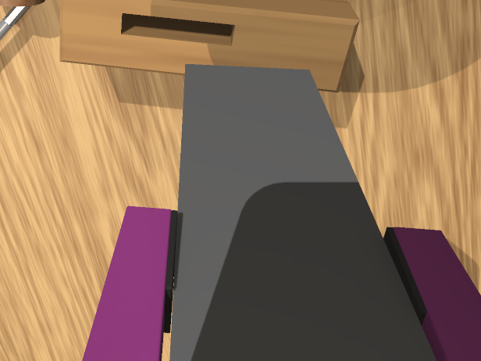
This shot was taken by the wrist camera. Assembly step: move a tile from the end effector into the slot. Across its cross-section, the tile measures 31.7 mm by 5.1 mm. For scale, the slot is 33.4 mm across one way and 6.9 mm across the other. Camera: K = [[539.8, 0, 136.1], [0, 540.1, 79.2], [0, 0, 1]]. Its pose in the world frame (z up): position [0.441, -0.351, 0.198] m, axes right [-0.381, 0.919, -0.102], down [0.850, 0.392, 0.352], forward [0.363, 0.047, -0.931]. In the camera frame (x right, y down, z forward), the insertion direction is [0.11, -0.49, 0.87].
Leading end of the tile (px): x=245, y=75
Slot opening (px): x=177, y=29
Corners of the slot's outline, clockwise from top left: x=122, y=13, x=235, y=25, x=231, y=46, x=120, y=34
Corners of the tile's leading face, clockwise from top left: x=185, y=63, x=309, y=69, x=306, y=87, x=184, y=81
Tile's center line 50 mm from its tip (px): x=267, y=195
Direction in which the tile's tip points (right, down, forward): [0.10, -0.44, 0.89]
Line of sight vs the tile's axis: 26°

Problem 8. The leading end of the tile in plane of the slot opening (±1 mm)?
No
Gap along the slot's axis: 22.1 mm
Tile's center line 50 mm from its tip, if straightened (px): x=263, y=207
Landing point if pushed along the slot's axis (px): x=241, y=39

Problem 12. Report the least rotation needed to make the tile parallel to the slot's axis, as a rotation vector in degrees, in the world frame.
[-1, 3, 0]

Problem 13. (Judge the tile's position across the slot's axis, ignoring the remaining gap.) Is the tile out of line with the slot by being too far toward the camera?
No

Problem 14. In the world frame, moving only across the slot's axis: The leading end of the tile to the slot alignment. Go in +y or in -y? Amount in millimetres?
-y, 18.5 mm

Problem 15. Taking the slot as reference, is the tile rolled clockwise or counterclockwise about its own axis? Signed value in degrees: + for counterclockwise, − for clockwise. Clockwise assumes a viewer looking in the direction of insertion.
4

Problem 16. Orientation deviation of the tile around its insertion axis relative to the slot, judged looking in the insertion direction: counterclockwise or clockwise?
counterclockwise

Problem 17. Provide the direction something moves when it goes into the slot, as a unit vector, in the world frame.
[-0.14, -0.05, -0.99]

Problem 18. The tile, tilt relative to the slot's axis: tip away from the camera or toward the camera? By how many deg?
Away, 3°

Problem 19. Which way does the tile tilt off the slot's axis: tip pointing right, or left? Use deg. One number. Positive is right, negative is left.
-1
